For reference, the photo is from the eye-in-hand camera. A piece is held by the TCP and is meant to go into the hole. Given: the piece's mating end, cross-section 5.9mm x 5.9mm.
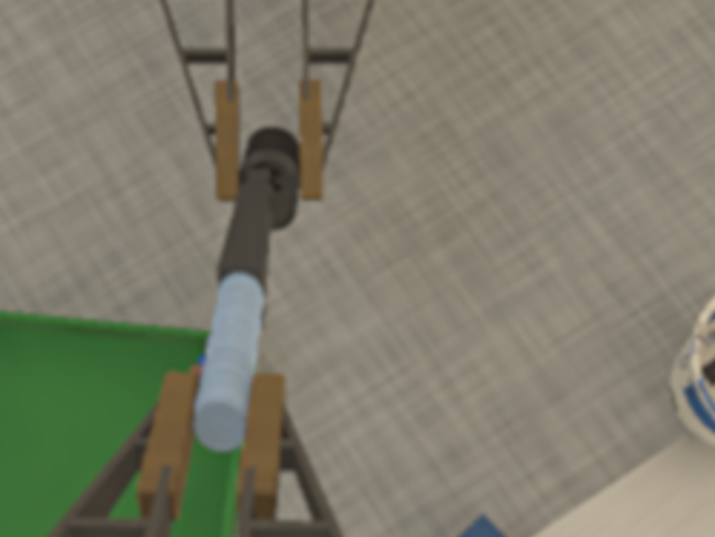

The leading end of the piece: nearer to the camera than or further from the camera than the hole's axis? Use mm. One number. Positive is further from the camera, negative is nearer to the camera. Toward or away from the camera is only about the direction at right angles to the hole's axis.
-0.2
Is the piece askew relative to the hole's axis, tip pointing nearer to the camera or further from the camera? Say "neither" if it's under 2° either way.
neither
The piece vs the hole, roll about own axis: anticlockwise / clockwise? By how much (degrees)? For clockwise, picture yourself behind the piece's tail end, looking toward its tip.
Unclear from this view: somewhere between 15° clockwise and 20° anticlockwise. A closer look or another angle would help.
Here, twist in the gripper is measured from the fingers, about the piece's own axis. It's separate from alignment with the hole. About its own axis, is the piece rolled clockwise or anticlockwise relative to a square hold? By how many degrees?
Unclear from this view: probably between 10° clockwise and 24° anticlockwise. A closer look or another angle would help.
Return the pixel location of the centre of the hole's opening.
(270, 179)
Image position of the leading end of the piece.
(260, 179)
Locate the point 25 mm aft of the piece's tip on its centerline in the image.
(253, 221)
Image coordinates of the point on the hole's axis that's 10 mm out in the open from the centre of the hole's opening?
(268, 195)
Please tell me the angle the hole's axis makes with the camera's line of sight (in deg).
24°
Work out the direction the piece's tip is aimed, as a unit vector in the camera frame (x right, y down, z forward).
[0.01, -0.62, 0.78]
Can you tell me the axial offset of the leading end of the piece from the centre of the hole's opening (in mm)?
1.5 mm
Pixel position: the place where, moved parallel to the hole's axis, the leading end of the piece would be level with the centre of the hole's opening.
(260, 177)
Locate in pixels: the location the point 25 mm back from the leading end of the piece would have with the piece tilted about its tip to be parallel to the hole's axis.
(253, 219)
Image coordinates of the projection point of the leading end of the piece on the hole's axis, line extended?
(270, 182)
